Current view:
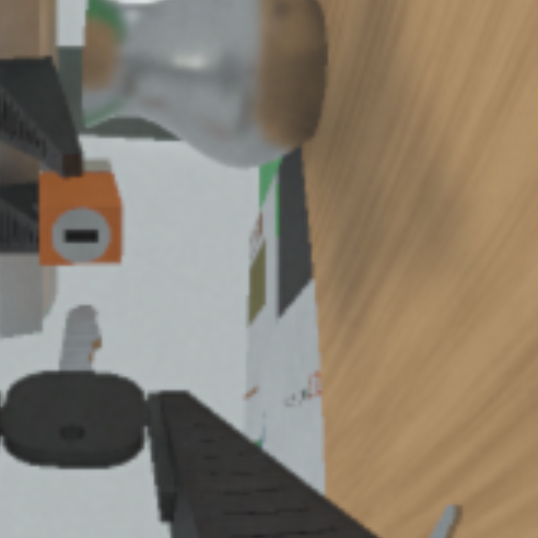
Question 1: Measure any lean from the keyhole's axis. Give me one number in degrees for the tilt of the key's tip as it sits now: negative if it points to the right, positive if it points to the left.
-6°

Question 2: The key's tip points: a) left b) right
b

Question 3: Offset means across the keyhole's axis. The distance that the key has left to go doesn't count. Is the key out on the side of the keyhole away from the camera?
Yes
